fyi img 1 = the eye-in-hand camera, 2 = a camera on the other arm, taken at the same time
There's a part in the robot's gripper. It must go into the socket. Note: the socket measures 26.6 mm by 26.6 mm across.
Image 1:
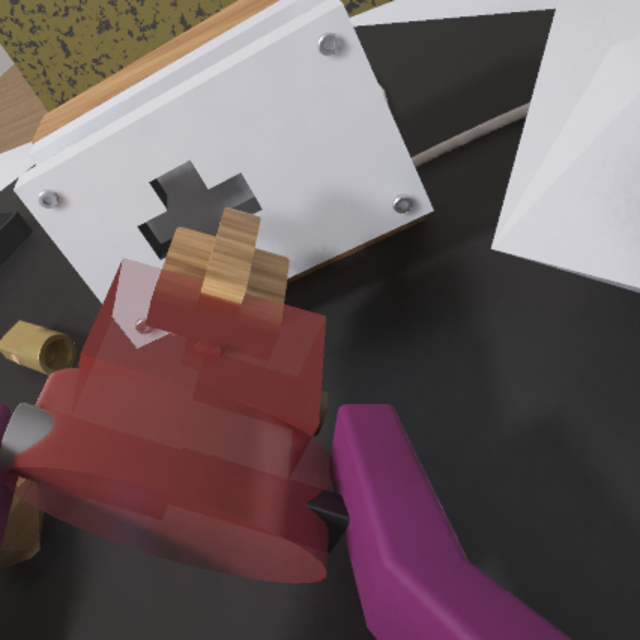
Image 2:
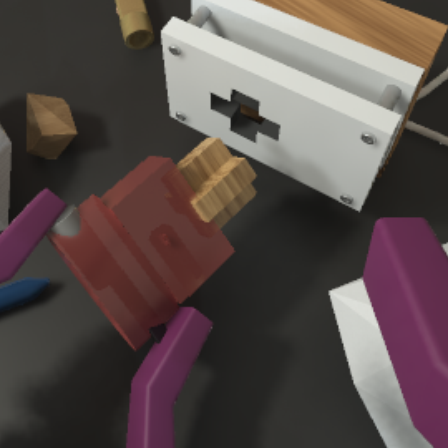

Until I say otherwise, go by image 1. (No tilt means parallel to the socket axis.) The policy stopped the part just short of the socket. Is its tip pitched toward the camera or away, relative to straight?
Its tip is pitched toward the camera.
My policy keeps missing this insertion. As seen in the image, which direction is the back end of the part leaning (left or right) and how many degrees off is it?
Left, 13 degrees
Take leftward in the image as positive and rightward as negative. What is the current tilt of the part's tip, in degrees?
-13°
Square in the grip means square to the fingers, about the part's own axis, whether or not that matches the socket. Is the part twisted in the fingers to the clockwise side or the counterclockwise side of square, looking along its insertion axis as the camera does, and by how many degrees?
the clockwise side, 11 degrees
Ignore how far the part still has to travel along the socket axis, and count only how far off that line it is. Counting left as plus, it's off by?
-6 mm
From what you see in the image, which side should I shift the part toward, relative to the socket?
The left
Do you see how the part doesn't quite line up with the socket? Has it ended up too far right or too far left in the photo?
It's ended up too far right.
